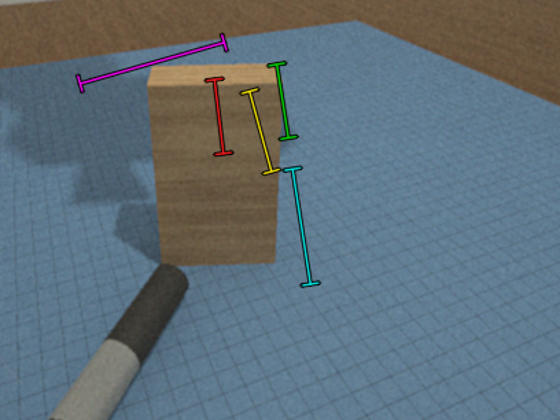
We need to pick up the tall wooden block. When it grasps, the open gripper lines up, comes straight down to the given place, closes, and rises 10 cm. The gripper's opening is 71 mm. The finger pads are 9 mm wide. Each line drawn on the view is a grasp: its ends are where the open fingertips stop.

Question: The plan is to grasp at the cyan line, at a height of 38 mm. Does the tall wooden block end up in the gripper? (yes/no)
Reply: no
